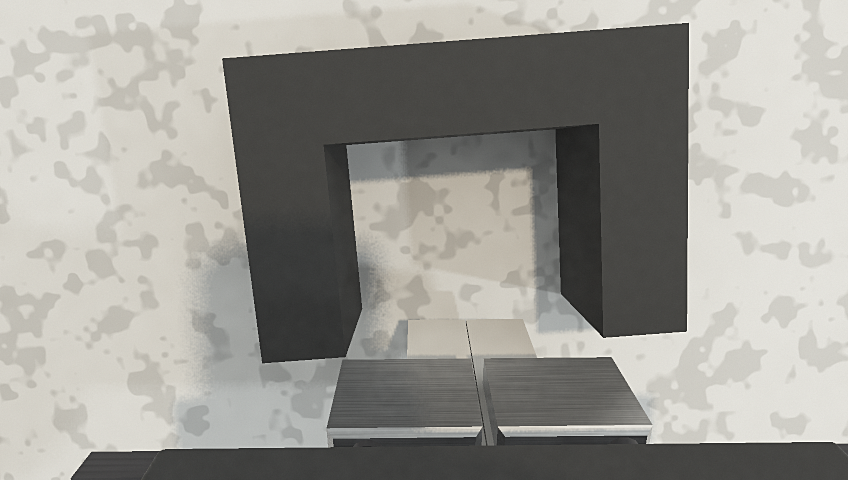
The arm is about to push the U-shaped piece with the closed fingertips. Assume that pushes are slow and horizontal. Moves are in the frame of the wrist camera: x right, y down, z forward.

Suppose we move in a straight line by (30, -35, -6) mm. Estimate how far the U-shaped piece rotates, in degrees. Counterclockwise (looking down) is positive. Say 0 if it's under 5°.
28
